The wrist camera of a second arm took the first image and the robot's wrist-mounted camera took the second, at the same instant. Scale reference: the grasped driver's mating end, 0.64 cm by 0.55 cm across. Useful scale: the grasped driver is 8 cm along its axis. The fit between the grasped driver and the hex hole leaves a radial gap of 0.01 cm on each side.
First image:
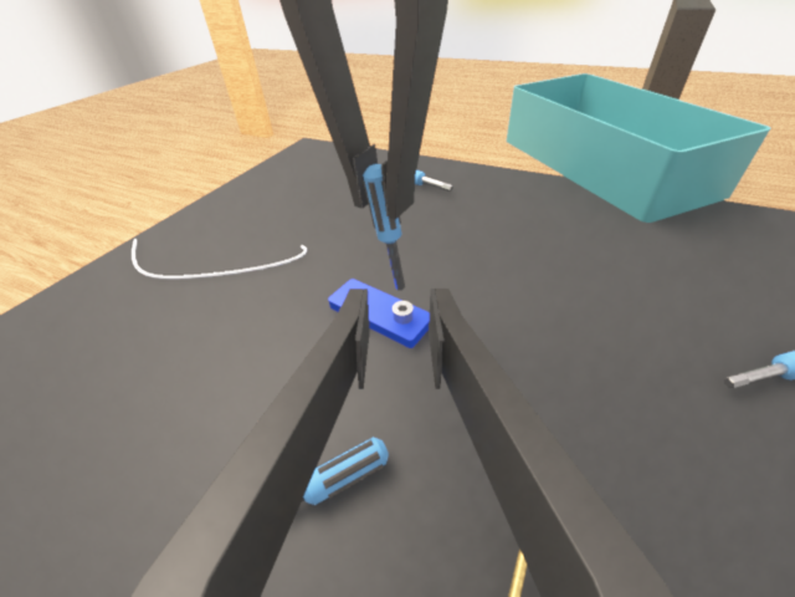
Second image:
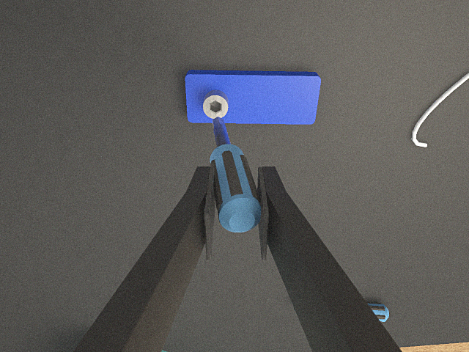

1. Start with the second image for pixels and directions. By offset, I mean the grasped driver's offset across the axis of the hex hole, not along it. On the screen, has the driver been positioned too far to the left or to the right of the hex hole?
It has been positioned too far to the right.

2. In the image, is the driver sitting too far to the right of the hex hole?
Yes

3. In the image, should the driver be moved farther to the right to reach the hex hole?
No

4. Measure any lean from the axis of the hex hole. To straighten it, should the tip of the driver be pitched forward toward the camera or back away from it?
The tip should be pitched forward toward the camera.

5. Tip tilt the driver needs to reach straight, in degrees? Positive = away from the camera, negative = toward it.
-2°

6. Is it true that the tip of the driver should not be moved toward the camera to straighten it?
No

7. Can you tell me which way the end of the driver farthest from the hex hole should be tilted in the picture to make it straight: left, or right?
Left

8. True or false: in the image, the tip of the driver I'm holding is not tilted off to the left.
False

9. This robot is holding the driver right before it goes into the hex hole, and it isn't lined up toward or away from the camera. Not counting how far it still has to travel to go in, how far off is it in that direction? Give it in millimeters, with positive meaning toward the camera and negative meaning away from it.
-1.3 mm

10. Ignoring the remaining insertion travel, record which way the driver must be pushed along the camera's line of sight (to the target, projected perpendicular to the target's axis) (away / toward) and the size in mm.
Toward, 1.3 mm
